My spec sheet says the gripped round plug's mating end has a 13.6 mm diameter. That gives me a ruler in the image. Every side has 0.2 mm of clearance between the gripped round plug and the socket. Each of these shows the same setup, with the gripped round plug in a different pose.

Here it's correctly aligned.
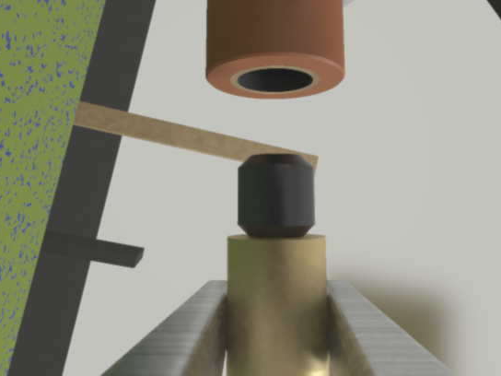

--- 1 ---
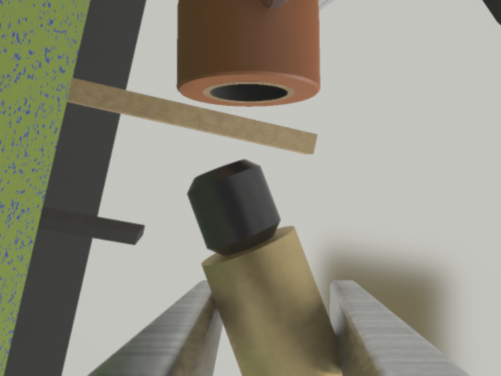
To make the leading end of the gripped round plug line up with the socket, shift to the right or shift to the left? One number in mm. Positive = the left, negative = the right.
-5.1
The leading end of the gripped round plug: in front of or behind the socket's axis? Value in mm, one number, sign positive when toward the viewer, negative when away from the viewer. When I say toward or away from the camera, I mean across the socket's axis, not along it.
0.7
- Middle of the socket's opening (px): (249, 93)

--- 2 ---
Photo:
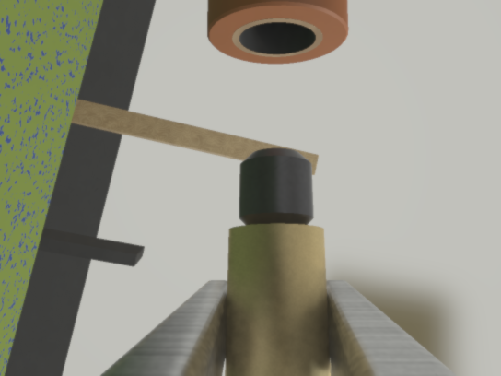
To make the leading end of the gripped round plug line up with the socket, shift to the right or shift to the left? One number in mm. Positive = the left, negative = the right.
-0.5
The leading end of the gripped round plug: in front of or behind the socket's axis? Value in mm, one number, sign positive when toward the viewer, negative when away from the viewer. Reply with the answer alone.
-6.3
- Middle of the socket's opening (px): (277, 39)

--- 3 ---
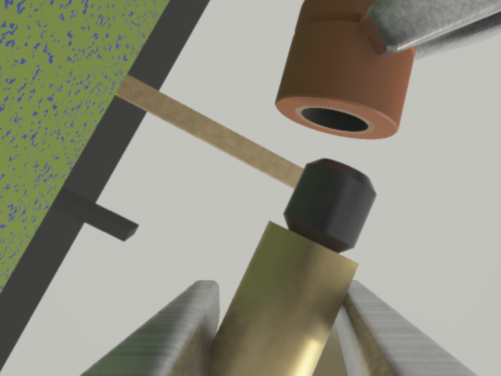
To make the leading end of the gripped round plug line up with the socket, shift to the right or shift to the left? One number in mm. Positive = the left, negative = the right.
4.2
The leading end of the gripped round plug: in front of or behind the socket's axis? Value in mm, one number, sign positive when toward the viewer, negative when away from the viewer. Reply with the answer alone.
7.6
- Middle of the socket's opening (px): (334, 120)

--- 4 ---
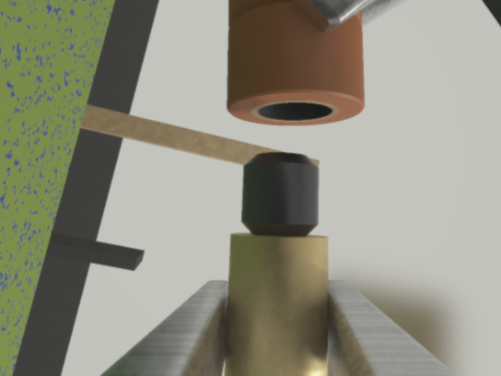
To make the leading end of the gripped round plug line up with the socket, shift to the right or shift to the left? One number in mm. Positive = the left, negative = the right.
-2.5
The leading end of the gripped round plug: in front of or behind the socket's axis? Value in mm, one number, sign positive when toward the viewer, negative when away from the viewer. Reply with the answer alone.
1.2
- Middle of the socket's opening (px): (294, 112)

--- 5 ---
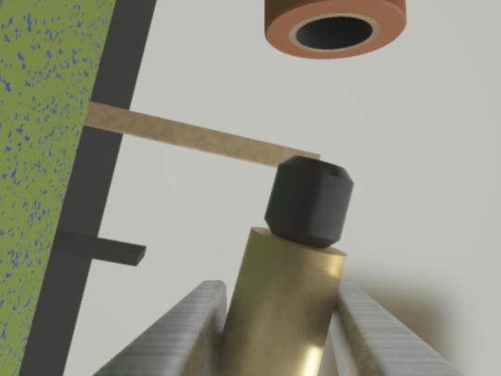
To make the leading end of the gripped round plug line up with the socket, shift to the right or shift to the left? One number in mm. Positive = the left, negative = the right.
-3.2
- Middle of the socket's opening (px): (333, 34)

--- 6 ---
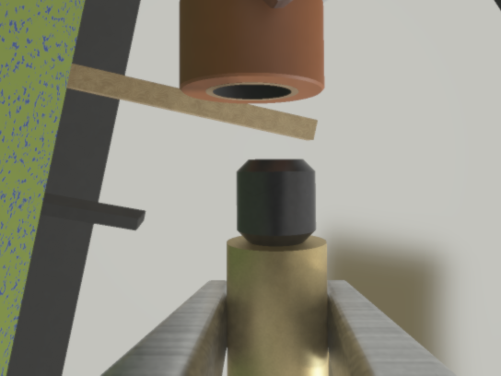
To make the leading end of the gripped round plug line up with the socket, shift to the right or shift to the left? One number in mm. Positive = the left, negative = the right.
4.0
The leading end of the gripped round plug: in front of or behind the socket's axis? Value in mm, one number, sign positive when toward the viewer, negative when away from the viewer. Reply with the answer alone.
1.5
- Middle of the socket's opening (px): (252, 92)

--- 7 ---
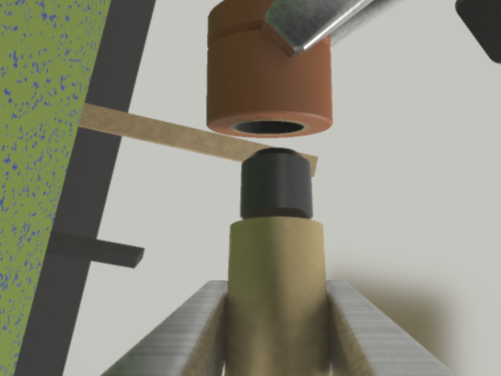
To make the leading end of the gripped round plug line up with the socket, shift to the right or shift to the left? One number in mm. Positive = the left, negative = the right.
1.3
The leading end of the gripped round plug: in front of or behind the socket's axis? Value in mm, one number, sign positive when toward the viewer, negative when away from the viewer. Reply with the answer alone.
1.3
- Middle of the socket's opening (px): (269, 127)
